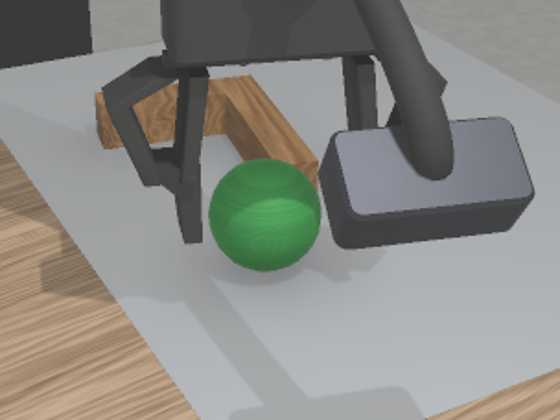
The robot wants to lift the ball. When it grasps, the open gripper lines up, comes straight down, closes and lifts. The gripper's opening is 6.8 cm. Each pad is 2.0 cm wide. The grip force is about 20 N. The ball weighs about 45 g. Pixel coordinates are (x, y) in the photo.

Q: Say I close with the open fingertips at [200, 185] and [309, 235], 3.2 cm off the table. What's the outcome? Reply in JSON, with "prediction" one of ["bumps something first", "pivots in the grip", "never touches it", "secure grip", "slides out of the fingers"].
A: {"prediction": "secure grip"}
